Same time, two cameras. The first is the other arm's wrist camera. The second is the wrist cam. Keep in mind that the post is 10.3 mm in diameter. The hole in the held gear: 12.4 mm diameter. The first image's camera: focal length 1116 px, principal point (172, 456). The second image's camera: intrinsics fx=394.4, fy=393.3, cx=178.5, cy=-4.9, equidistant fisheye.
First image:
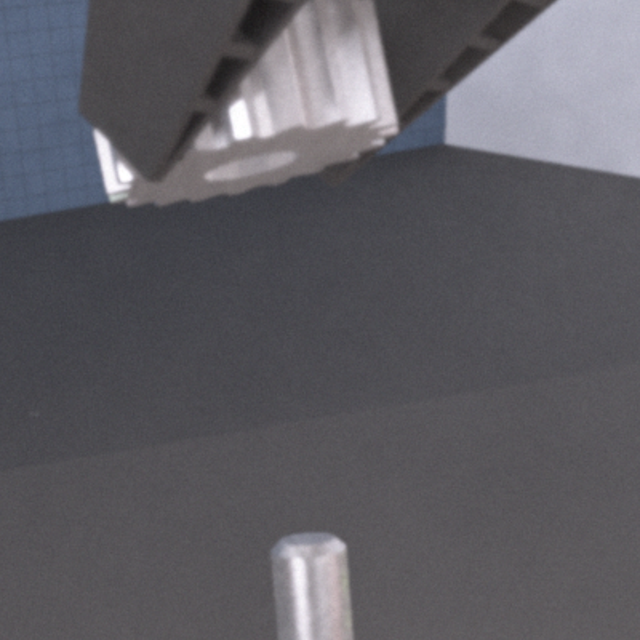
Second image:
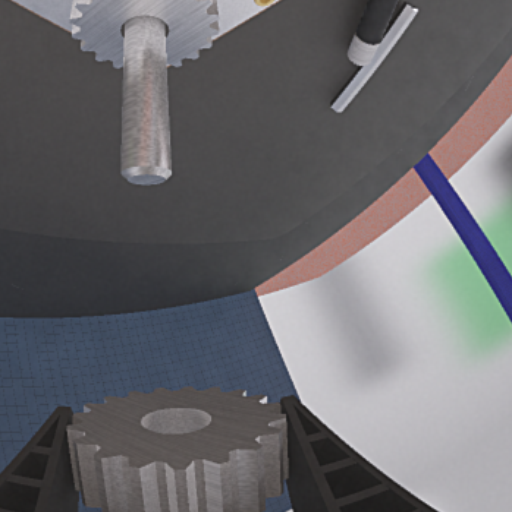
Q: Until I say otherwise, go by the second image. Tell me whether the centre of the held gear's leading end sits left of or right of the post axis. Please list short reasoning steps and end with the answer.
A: Leading end at (176, 420), post at (146, 179)
Gap along the axis ≈ 50.4 mm
Pushed straight on, it lands at (162, 181)
Its miss has a component of 16.1 px right
Scale that way ≈ 4.94 px/mm
Offset = 16.1 / 4.94 = 3.3 mm
So: Right
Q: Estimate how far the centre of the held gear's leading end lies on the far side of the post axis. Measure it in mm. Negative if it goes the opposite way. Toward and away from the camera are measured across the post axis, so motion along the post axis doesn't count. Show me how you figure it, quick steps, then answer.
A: The second image: leading end at (176, 420), post at (146, 179)
The first image: leading end at (251, 166), post at (307, 539)
Let g be the gap along the axis, d the offset away from the second image's camera, and s the offset to the right in the second image
s ≈ 3.3 mm
In the second image it looks 48.7 mm out along the axis: 0.96 g + 0.29 d - 0.01 s = 48.7
In the first image it looks -3.3 mm across the axis (right is positive): -0.82 d - 0.57 s = -3.3
Solving: g = 50.2 mm, d = 1.7 mm
So: +1.7
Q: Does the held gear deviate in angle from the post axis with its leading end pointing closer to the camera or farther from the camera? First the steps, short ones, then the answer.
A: Leading end at (176, 420)
10 mm back along its center line: (179, 459)
If it were straight, that would be at (179, 462)
The difference has a component of 2.6 px farther from the camera
At about 1.83 px/mm, that's 2.6 / 1.83 = 1.4 mm
Its rear end leans asin(1.4 / 10) = 8° that way, so its leading end points closer to the camera
So: Closer
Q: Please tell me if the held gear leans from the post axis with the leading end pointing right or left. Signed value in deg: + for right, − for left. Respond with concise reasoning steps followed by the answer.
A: Leading end at (176, 420)
10 mm back along its center line: (179, 459)
If it were straight, that would be at (179, 462)
The difference has a component of 0.6 px right
At about 5.65 px/mm, that's 0.6 / 5.65 = 0.1 mm
Its rear end leans asin(0.1 / 10) = 1° that way, so its leading end points left
So: -1
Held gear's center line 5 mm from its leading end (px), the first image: (243, 128)
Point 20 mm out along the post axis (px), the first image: (295, 394)
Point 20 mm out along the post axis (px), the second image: (149, 276)
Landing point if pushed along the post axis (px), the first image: (283, 543)
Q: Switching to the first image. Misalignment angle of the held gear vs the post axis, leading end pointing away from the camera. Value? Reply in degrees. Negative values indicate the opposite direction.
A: -4
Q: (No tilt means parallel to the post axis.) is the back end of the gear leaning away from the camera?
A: yes
